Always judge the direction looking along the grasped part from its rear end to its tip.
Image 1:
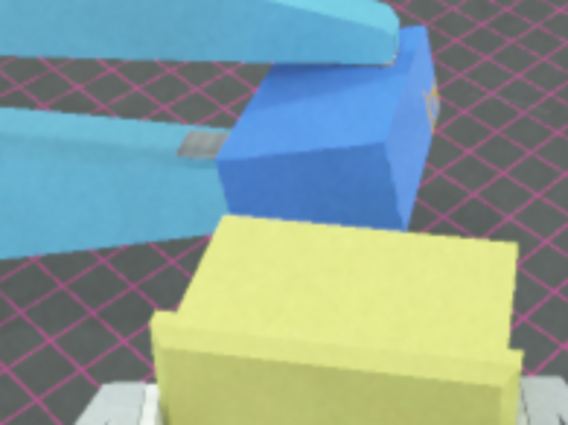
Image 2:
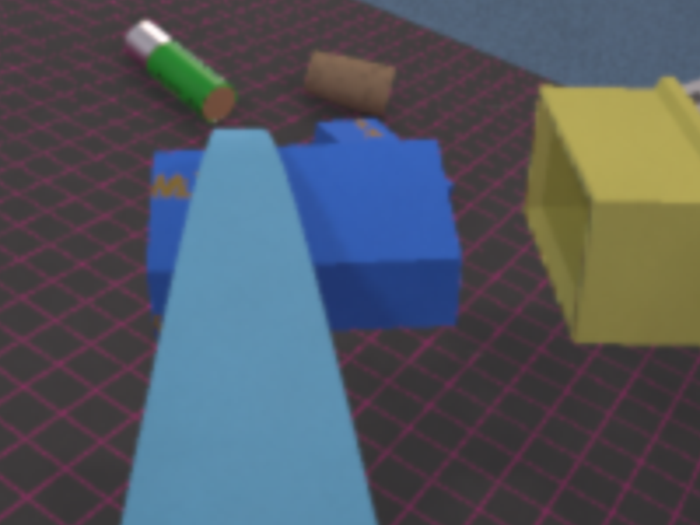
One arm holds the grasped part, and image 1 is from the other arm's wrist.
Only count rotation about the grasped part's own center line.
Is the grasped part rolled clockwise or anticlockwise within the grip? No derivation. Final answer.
Clockwise

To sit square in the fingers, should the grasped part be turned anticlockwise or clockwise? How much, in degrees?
11° anticlockwise
